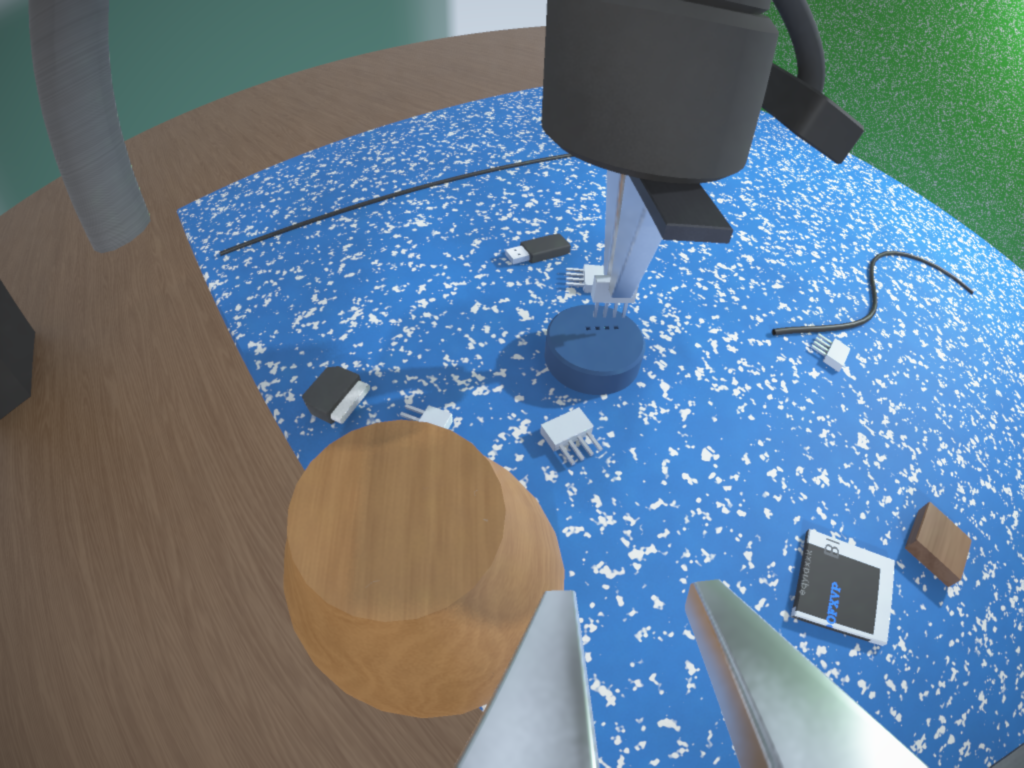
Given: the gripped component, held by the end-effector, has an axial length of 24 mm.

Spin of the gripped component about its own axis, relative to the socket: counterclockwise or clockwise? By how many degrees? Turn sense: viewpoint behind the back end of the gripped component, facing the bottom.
2° clockwise
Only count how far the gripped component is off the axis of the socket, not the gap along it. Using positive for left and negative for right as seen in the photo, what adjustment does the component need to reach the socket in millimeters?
+2 mm
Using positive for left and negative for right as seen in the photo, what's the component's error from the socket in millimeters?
-2 mm
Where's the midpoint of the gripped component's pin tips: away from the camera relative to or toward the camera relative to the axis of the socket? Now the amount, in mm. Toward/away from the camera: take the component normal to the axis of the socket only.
0 mm
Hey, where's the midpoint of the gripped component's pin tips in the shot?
(609, 316)
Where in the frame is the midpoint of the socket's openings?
(602, 327)
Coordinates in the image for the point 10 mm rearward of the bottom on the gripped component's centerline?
(612, 301)
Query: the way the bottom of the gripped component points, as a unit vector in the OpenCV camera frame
[-0.03, 0.67, 0.74]
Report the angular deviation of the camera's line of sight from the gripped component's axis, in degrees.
52
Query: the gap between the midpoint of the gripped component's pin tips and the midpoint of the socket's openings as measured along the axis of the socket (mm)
9
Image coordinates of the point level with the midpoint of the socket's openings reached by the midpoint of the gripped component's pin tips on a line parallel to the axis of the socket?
(606, 329)
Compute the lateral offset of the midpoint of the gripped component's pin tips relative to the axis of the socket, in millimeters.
2
